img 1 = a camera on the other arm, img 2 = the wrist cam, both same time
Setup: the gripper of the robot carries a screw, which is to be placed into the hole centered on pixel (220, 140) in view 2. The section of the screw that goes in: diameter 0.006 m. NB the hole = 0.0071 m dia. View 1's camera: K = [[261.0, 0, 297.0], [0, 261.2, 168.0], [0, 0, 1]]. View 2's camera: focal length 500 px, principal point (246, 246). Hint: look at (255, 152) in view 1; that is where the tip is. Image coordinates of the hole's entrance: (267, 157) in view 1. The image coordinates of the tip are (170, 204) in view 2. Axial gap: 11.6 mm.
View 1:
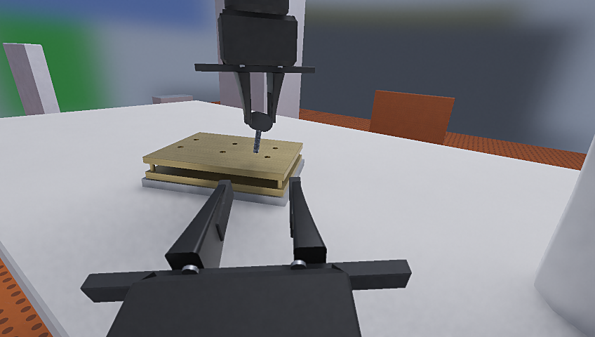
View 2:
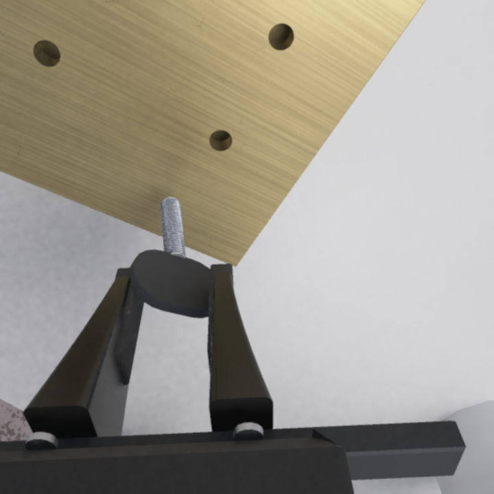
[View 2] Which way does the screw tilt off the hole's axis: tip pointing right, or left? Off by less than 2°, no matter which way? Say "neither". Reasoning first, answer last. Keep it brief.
Tip at (170, 204)
30 mm back along its center line: (176, 274)
If it were straight, that would be at (163, 265)
The difference has a component of 13.8 px right
At about 3.85 px/mm, that's 13.8 / 3.85 = 3.6 mm
Its rear end leans asin(3.6 / 30) = 7° that way, so its tip points left
Final answer: Left
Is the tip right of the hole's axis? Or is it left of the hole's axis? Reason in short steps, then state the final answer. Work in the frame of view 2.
Tip at (170, 204), hole at (220, 140)
Gap along the axis ≈ 11.6 mm
Pushed straight in, it lands at (172, 185)
Its miss has a component of 46.4 px left
Scale that way ≈ 3.17 px/mm
Offset = 46.4 / 3.17 = 14.6 mm
Final answer: Left
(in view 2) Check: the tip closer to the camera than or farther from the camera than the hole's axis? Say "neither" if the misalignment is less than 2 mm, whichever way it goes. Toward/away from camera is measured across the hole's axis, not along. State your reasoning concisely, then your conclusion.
View 2: tip at (170, 204), hole at (220, 140)
View 1: tip at (255, 152), hole at (267, 157)
Let g be the gap along the axis, d the offset away from view 2's camera, and s the offset to the right in view 2
s ≈ -14.7 mm
In view 2 it looks 18.5 mm out along the axis: 0.42 g + 0.9 d + 0.1 s = 18.5
In view 1 it looks 4.7 mm out along the axis: 0.94 g - 0.33 d + 0.05 s = 4.7
Solving: g = 11.7 mm, d = 16.7 mm
Final answer: Farther
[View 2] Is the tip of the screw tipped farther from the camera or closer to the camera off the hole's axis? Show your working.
If it were straight, the screw would be seen about 32° from end-on
It's seen about 39° from end-on
Its rear end leans 39 - 32 = 7° farther from the camera, so its tip points closer to the camera
Final answer: Closer
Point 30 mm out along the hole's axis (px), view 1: (267, 131)
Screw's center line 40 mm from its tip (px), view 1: (260, 115)
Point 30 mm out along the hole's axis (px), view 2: (222, 190)
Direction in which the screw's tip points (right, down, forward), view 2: [-0.17, -0.68, 0.71]
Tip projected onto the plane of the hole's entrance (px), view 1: (255, 162)
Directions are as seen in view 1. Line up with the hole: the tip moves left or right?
Right
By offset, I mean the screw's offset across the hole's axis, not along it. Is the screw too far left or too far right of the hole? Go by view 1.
left
